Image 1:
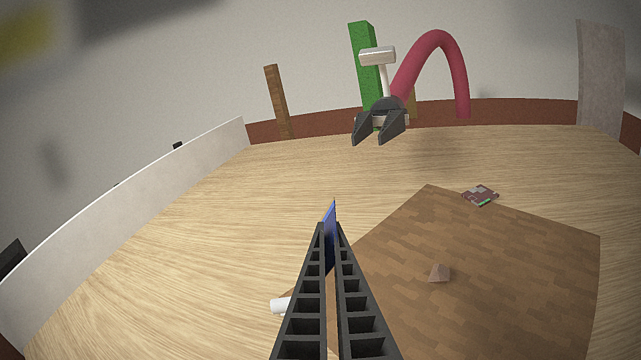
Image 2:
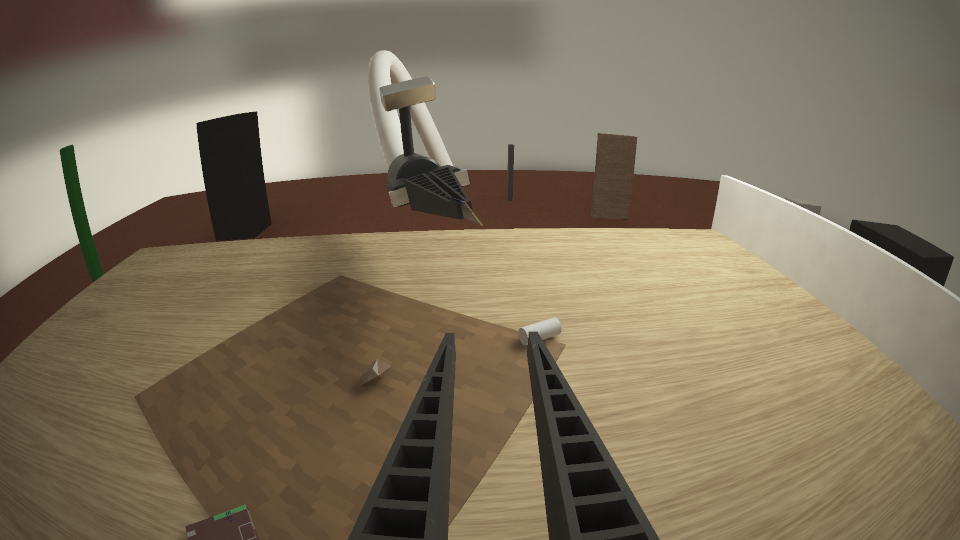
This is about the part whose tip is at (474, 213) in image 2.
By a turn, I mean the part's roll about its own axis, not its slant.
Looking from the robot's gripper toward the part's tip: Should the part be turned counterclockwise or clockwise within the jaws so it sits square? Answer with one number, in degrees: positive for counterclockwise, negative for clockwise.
24
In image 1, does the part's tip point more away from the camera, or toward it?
away
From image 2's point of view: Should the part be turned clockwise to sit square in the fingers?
yes
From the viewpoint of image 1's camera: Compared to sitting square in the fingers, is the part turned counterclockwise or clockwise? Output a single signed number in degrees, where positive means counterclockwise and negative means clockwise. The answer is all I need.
-24
